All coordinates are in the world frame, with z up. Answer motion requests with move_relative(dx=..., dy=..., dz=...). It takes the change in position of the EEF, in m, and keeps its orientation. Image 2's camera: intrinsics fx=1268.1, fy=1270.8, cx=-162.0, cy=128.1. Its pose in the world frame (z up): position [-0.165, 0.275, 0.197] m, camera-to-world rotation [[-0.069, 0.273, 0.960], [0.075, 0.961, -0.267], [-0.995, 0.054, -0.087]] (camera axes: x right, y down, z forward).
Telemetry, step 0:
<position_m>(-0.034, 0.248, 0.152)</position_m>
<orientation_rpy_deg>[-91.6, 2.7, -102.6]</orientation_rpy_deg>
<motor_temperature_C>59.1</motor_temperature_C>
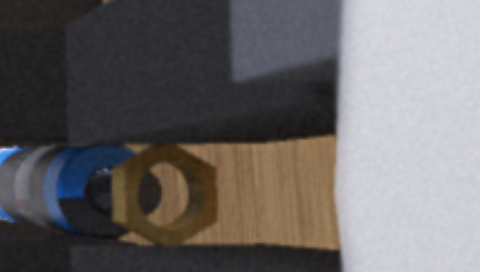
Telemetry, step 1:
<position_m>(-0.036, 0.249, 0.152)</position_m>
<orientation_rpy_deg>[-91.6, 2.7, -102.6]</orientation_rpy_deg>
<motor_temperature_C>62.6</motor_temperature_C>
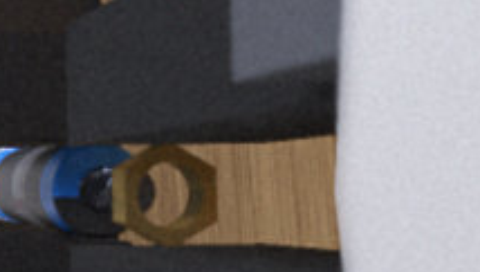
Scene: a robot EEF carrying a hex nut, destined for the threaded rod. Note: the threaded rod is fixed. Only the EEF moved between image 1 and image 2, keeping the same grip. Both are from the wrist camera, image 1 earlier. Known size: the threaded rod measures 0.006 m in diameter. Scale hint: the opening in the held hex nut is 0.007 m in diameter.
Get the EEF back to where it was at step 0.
move_relative(dx=0.002, dy=-0.001, dz=0.000)
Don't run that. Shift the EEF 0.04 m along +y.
move_relative(dx=0.000, dy=0.040, dz=0.000)
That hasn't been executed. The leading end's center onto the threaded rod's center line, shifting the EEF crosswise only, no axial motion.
move_relative(dx=0.000, dy=0.000, dz=0.000)
